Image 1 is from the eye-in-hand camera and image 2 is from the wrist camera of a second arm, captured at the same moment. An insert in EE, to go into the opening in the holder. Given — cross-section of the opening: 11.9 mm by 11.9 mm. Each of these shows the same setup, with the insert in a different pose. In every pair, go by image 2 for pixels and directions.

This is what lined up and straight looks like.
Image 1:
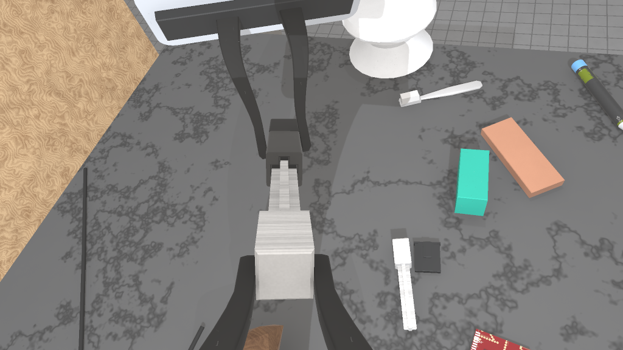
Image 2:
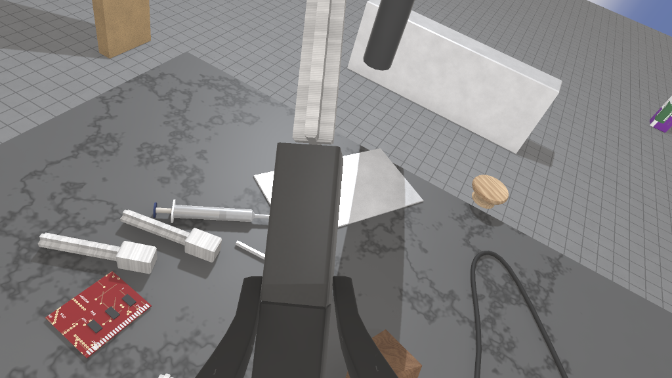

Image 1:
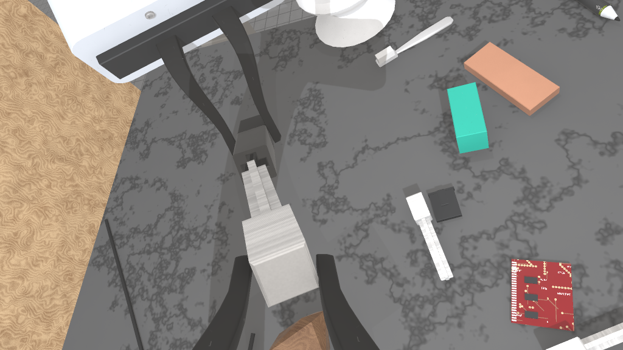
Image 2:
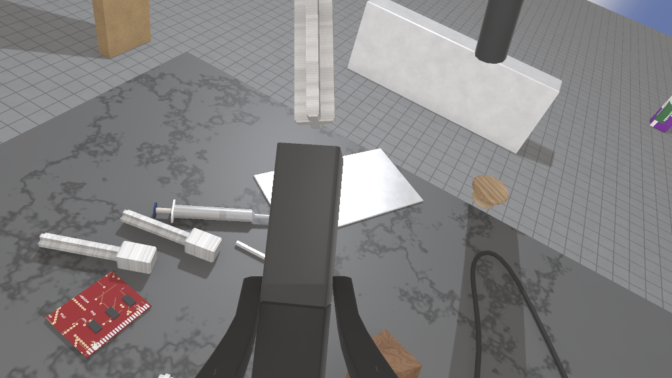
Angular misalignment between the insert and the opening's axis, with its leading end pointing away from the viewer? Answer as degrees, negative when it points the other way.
-3
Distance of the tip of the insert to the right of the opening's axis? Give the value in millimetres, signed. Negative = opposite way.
0.1
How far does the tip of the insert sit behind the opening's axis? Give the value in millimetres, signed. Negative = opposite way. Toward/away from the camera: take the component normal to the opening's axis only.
-0.2
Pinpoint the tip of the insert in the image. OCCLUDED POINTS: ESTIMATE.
(315, 123)

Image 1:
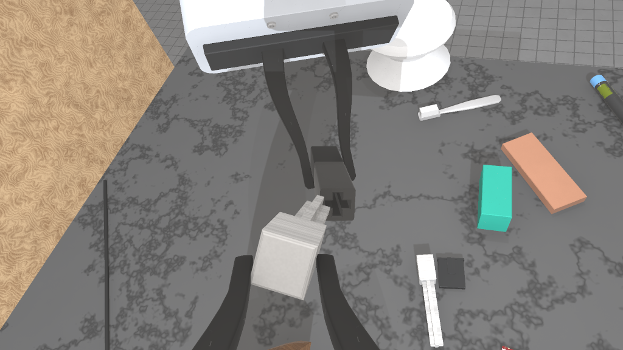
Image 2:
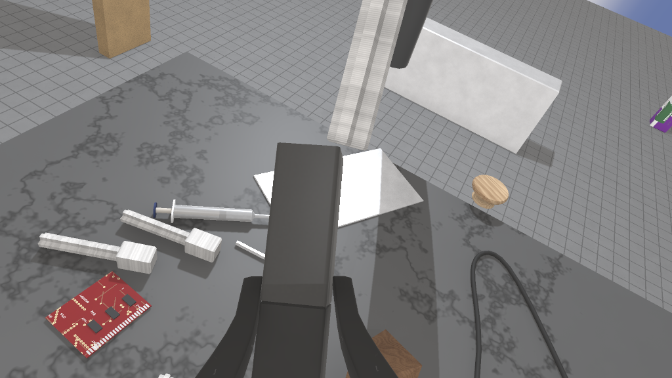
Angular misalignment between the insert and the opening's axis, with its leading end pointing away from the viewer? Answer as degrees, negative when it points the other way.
14
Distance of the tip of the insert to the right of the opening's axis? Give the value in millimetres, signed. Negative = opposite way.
9.4
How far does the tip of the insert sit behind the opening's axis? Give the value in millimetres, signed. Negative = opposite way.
-1.1
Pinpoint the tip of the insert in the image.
(346, 145)
